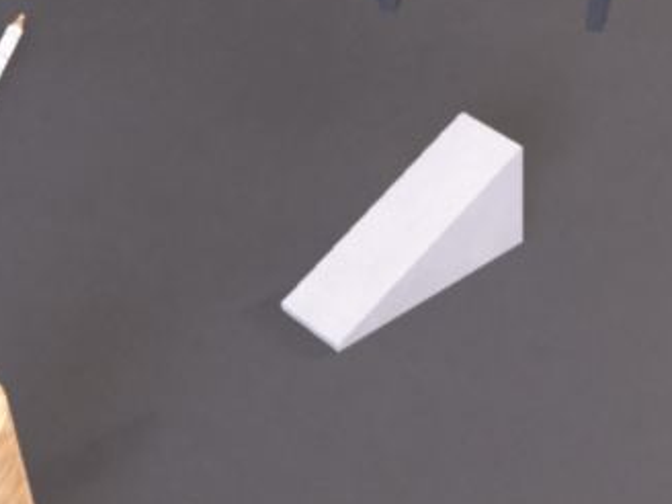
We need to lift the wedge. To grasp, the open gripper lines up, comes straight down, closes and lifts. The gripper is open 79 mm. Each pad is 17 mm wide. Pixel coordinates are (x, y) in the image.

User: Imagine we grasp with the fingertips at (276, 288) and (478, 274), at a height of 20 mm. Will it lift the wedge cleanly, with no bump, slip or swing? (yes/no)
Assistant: no
